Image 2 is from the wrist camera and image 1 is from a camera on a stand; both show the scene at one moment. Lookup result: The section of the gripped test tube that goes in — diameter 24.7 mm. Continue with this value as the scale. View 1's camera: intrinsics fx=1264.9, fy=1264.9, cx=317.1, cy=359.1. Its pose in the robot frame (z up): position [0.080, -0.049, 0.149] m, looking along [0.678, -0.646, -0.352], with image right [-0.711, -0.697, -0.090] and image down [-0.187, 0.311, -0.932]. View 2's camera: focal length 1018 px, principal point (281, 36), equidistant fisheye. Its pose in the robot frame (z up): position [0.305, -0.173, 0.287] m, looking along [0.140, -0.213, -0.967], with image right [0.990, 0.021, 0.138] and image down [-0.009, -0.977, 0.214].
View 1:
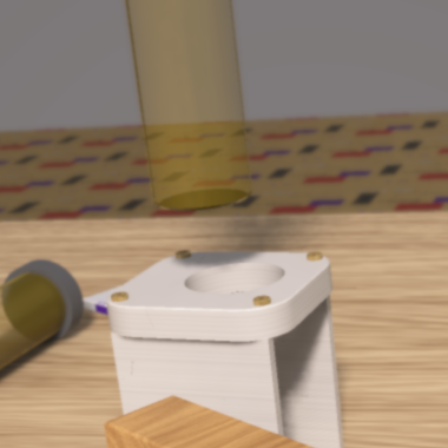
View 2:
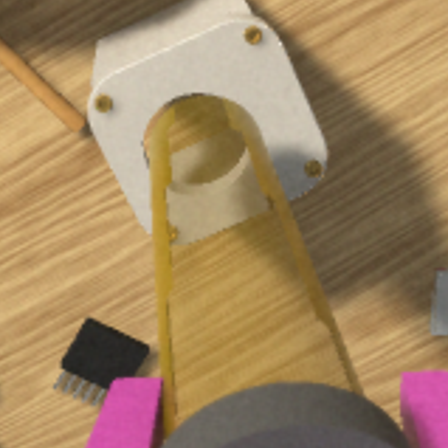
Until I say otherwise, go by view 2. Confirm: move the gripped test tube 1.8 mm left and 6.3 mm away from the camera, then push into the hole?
Yes. It's already straight, so go ahead.
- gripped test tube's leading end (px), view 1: (203, 199)
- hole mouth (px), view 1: (234, 277)
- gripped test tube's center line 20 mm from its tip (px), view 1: (193, 118)
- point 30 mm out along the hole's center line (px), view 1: (220, 161)
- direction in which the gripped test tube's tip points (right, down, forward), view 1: [0.09, 0.93, 0.35]
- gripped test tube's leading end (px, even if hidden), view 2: (205, 148)
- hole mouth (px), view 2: (197, 145)
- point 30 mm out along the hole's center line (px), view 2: (205, 190)
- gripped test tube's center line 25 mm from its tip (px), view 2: (214, 190)
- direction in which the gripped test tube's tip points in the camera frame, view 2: [-0.14, -0.21, 0.97]
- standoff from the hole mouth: 21.9 mm
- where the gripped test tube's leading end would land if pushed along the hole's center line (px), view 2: (199, 119)
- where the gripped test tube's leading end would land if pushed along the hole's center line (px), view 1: (213, 284)
